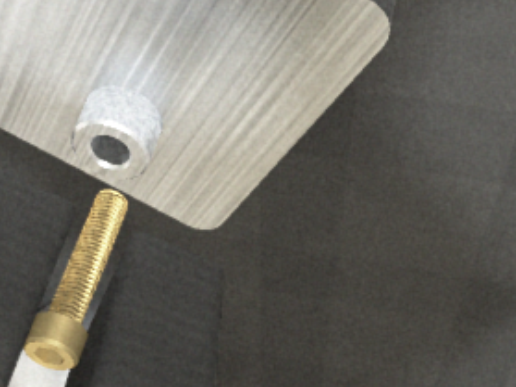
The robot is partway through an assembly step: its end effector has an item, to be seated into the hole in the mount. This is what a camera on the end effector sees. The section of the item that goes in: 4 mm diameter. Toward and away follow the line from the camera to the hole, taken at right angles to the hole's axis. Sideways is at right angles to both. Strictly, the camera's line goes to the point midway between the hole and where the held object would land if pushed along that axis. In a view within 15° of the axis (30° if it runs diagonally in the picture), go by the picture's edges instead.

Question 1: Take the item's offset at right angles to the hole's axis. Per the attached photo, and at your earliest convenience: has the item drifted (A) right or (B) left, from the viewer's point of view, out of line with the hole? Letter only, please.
A
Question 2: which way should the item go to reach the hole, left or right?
left
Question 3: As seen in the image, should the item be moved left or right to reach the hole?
Left
